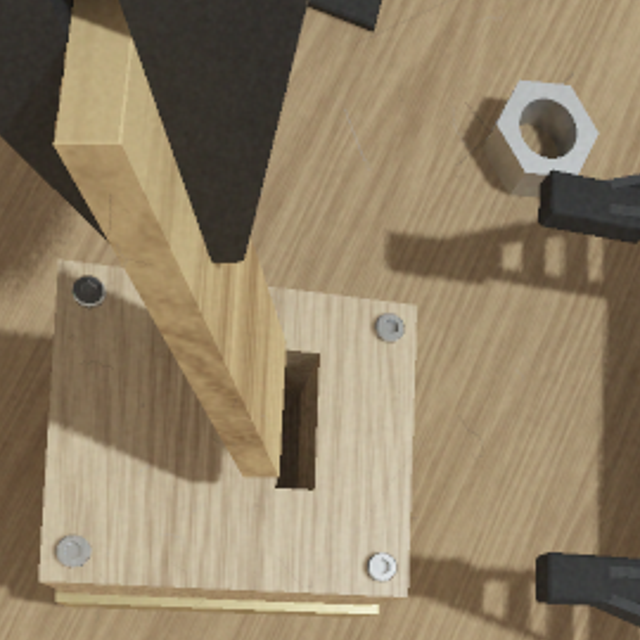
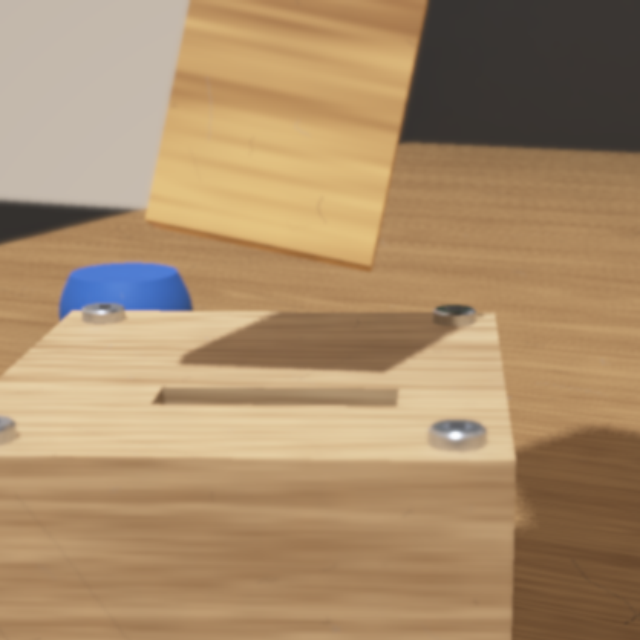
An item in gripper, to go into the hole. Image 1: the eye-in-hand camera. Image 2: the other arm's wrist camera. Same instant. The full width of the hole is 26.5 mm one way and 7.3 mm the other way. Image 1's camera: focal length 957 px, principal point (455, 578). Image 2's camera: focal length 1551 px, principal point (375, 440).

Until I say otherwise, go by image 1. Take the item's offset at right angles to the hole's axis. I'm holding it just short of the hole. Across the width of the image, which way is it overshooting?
To the left.
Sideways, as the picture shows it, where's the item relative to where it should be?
Too far left
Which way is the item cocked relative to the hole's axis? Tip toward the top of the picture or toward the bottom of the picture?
down
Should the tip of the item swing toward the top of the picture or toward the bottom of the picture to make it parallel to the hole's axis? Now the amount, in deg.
up, 12 degrees
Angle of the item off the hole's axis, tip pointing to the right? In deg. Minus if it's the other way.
15
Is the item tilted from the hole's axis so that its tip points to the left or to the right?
right
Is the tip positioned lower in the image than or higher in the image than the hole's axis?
lower
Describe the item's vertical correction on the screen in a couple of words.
Move it up
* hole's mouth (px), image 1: (297, 419)
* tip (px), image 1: (265, 409)
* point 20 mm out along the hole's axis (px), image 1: (311, 392)
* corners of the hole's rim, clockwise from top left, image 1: (281, 349), (319, 353), (314, 490), (275, 487)
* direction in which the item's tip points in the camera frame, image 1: [0.00, 0.27, 0.96]
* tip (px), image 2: (259, 247)
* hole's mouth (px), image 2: (276, 396)
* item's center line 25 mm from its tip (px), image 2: (305, 25)
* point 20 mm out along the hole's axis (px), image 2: (272, 213)
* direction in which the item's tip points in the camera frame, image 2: [-0.20, 0.98, 0.02]
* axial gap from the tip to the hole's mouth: 15 mm
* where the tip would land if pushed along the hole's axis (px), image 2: (263, 379)
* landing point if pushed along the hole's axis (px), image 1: (258, 428)
